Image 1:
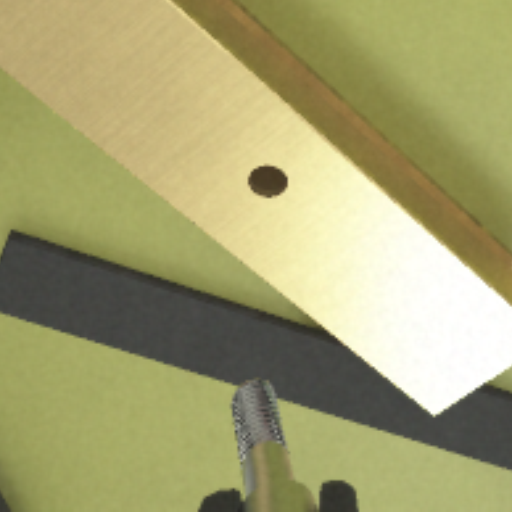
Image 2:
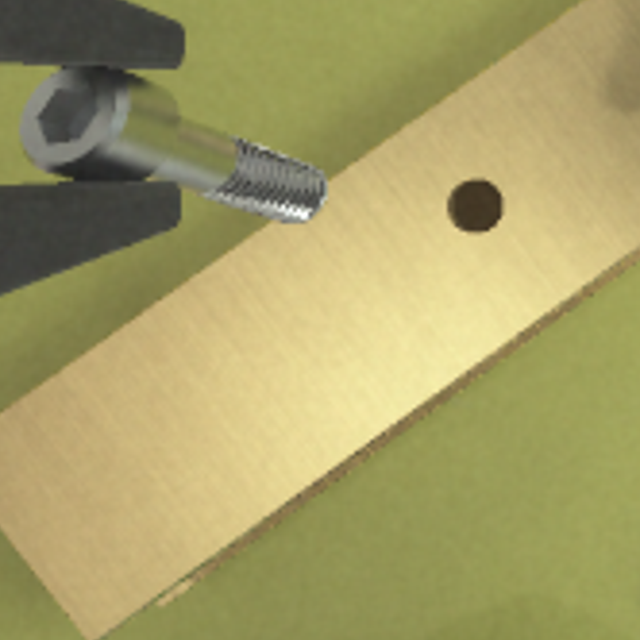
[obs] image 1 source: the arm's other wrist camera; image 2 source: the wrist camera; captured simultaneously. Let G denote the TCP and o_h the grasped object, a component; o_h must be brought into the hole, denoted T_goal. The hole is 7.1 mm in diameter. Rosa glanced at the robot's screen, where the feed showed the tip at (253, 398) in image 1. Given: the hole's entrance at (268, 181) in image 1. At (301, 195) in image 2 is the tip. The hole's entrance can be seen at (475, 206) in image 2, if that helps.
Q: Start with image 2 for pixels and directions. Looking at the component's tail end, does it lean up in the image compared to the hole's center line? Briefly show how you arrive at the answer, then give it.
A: Tip at (301, 195)
20 mm back along its center line: (132, 136)
If it were straight, that would be at (175, 207)
The difference has a component of 76.6 px up in the image
At about 12.25 px/mm, that's 76.6 / 12.25 = 6.3 mm
Its tail end leans asin(6.3 / 20) = 18° that way, so its tip points down in the image
Answer: yes
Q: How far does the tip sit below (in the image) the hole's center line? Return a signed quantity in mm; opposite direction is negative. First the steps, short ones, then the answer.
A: Tip at (301, 195), hole at (475, 206)
Gap along the axis ≈ 43.8 mm
Pushed straight in, it lands at (476, 178)
Its miss has a component of 27.6 px up in the image
Scale that way ≈ 7.81 px/mm
Offset = 27.6 / 7.81 = 3.5 mm
Answer: -3.5
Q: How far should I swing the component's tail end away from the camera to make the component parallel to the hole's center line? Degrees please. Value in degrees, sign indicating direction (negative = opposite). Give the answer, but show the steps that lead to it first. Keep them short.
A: Tip at (301, 195)
20 mm back along its center line: (132, 136)
If it were straight, that would be at (175, 207)
The difference has a component of 44.2 px farther from the camera
At about 12.93 px/mm, that's 44.2 / 12.93 = 3.4 mm
Its tail end leans asin(3.4 / 20) = 10° that way, so its tip points closer to the camera
Answer: -10
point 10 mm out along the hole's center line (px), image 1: (260, 221)
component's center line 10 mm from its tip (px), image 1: (263, 451)
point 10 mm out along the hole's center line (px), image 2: (443, 211)
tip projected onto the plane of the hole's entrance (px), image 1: (288, 180)
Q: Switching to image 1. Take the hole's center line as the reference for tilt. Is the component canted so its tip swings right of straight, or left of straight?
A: Left
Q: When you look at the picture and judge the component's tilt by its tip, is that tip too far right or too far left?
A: The tip is too far left.
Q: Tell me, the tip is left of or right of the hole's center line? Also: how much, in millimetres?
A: 3.5 mm right
